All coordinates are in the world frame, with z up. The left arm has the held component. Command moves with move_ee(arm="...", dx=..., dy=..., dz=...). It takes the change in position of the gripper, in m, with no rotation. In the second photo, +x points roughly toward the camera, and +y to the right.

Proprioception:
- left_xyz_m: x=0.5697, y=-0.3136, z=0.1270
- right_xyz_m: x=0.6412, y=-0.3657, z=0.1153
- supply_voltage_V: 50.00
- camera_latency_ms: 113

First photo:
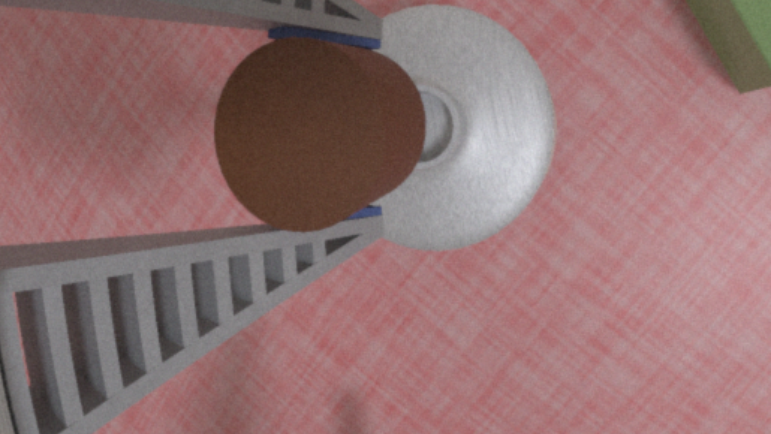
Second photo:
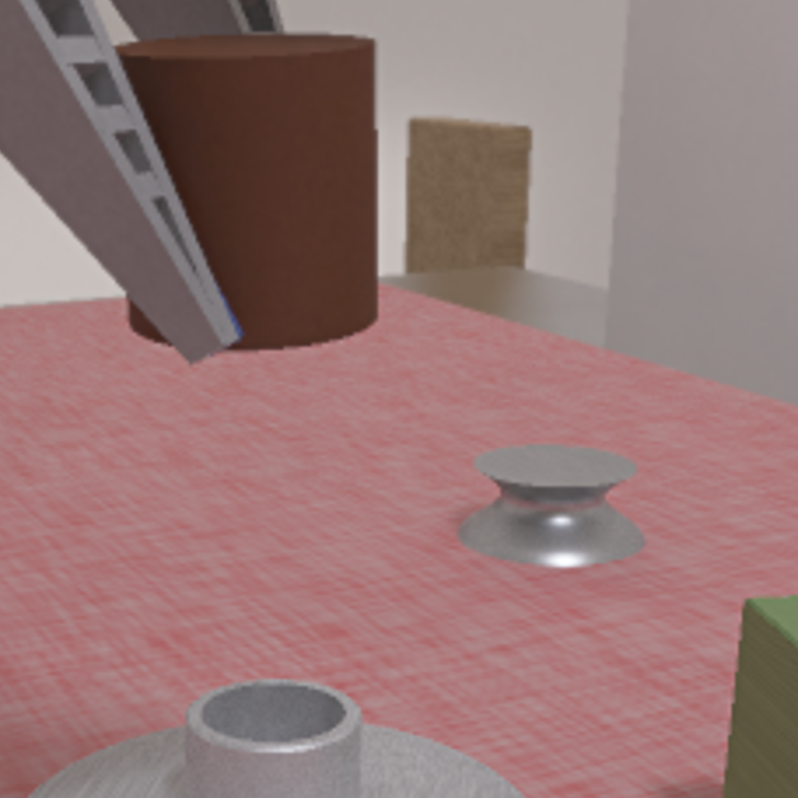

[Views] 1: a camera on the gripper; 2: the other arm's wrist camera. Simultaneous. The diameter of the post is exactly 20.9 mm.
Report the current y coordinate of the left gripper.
-0.3136 m

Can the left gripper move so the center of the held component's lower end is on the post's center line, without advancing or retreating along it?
move_ee(arm="left", dx=0.0003, dy=0.0016, dz=0.0000)
